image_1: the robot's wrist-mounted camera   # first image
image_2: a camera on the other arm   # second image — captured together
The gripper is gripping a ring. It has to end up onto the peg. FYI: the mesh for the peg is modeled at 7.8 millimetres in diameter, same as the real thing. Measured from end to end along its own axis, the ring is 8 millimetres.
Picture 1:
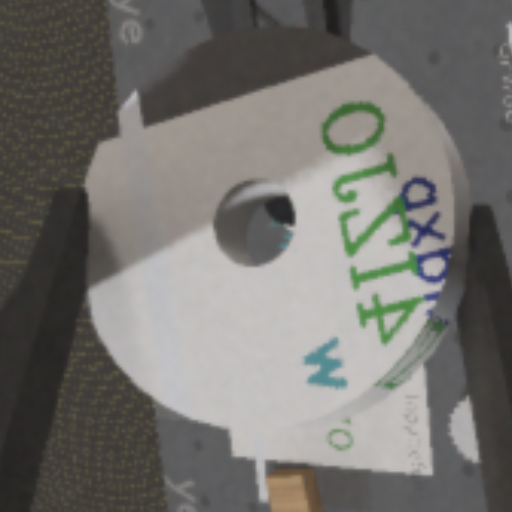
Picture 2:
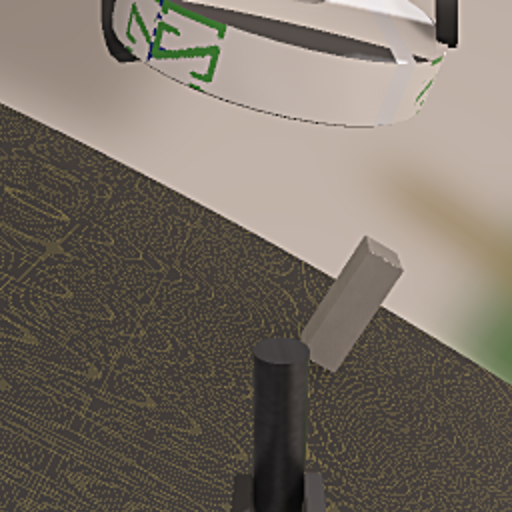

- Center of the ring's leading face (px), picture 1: x=285, y=236
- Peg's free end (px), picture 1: x=291, y=196
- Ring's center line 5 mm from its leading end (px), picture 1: x=266, y=228
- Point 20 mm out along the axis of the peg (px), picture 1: x=278, y=197
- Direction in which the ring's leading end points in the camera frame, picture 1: [0.37, 0.13, 0.92]
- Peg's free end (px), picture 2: x=281, y=350
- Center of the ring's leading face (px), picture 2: x=271, y=48
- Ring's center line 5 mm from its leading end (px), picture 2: x=282, y=13
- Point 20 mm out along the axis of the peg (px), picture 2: x=284, y=212
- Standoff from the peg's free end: 41 mm
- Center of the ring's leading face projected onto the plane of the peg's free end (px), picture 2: x=267, y=336
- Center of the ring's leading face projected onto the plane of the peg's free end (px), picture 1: x=309, y=225
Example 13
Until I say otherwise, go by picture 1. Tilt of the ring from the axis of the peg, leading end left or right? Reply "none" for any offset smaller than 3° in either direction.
Right
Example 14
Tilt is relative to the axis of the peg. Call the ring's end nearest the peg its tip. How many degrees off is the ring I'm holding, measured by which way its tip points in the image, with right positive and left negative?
17°
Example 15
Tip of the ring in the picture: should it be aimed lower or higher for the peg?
higher
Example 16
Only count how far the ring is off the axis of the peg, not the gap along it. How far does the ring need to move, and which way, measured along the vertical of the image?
4 mm toward the top
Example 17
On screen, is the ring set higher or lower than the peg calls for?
lower
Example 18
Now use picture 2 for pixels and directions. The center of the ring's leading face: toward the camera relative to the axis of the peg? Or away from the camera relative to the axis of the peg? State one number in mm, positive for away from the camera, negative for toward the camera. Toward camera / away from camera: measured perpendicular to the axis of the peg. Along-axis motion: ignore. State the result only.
4
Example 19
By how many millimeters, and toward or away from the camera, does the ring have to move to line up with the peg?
4 mm toward the camera.
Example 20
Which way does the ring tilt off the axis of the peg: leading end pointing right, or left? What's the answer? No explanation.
Left
